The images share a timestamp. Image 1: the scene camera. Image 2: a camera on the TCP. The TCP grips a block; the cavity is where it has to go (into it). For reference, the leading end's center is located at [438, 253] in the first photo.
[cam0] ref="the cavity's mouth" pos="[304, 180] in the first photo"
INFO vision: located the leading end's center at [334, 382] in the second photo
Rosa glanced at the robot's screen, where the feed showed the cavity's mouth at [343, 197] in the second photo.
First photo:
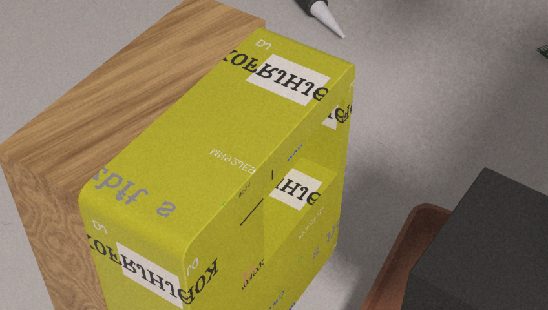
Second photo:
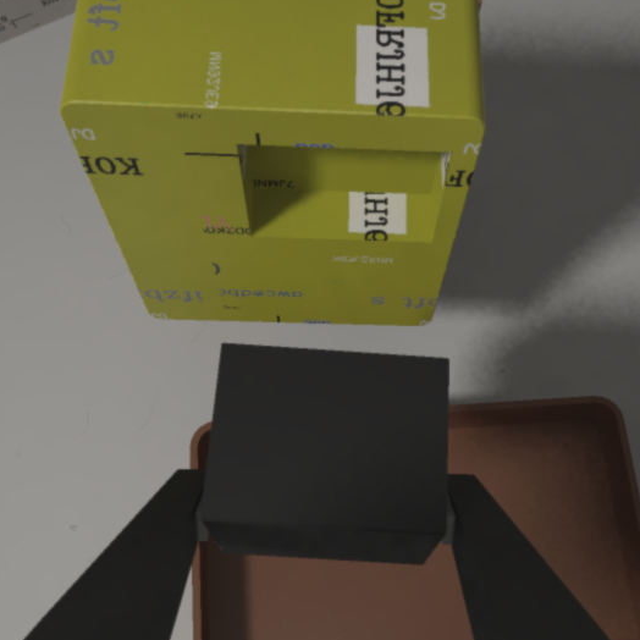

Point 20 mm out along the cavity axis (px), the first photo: [363, 208]
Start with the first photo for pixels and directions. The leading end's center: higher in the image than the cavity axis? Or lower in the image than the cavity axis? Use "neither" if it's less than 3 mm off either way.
neither
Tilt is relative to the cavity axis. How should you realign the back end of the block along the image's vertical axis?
Tilt it up
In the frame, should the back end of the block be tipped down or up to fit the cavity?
up
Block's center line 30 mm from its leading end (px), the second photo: [325, 520]
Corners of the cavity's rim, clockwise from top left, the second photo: [236, 144], [453, 152], [431, 242], [250, 236]
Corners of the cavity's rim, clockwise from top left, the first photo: [345, 96], [337, 173], [263, 265], [263, 189]
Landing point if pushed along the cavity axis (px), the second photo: [338, 203]
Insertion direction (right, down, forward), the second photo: [0.00, -0.94, 0.33]
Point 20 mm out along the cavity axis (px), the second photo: [342, 275]
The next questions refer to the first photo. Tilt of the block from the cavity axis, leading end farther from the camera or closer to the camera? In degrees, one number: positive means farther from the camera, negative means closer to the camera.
2
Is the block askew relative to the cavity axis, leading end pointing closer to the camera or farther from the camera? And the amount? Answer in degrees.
Farther, 2 degrees
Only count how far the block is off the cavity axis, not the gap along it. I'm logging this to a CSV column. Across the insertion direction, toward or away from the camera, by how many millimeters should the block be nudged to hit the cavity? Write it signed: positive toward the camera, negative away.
1.2
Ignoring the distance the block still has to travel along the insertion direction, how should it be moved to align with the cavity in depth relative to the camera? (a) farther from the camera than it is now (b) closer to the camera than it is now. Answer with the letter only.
b
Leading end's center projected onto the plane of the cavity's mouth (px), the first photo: [302, 188]
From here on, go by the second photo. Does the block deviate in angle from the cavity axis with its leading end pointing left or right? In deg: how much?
Right, 3 degrees
